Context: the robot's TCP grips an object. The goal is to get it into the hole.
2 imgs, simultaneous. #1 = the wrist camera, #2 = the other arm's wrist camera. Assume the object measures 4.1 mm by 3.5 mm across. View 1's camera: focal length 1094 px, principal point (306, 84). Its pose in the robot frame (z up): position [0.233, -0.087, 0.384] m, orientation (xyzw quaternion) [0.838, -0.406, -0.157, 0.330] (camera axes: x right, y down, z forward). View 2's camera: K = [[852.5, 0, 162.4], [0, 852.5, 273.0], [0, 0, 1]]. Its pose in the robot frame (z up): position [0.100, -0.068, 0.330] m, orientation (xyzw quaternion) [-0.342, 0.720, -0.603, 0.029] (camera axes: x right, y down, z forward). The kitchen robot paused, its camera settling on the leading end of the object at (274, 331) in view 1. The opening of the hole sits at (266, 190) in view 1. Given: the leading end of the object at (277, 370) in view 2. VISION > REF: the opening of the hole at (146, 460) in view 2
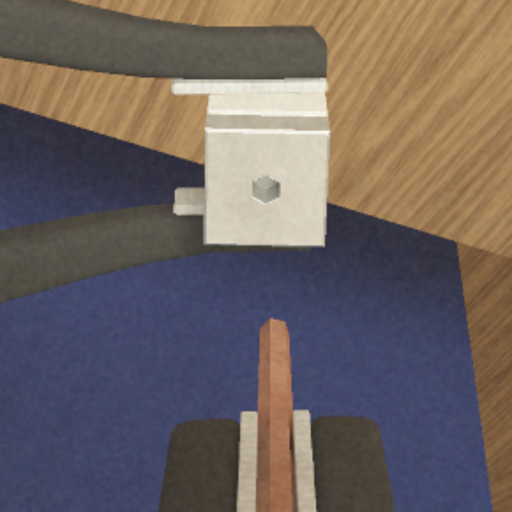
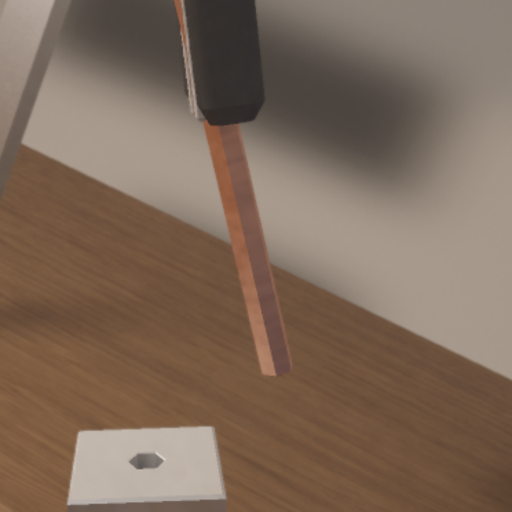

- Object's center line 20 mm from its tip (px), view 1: (275, 389)
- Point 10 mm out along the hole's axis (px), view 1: (265, 222)
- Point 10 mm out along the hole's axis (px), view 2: (143, 385)
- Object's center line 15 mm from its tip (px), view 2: (251, 255)
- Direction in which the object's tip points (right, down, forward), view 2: [0.24, 0.92, 0.29]
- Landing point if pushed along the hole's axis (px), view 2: (276, 449)
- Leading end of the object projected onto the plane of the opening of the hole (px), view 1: (274, 291)

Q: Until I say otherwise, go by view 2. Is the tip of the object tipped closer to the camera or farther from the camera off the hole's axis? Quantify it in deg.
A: 1 degree farther

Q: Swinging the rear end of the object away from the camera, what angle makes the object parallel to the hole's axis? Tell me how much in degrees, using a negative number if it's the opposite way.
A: 1

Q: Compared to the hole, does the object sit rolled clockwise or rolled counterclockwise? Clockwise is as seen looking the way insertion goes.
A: Counterclockwise

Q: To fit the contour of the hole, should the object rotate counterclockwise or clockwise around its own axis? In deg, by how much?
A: 17 degrees clockwise

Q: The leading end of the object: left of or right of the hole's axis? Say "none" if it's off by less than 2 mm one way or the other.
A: Right

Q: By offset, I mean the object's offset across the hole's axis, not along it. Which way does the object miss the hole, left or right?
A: right

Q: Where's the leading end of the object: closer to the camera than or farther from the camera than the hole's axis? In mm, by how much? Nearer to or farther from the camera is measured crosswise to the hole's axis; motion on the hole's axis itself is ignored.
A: 2.8 mm farther

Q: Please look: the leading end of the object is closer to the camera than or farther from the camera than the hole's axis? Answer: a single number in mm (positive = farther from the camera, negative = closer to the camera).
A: 2.8

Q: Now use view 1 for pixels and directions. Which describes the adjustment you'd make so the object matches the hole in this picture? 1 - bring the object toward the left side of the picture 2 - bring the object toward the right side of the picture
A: 1
